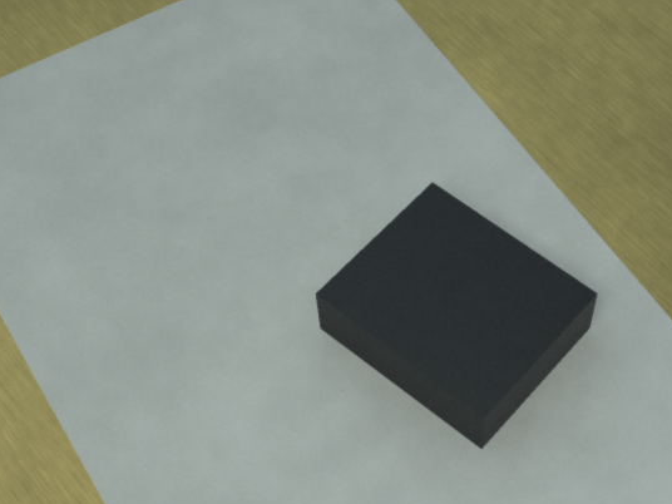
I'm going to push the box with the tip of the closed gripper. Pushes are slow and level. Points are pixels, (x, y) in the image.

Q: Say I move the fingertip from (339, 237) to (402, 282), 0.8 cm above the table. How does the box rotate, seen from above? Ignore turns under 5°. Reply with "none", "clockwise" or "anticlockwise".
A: none
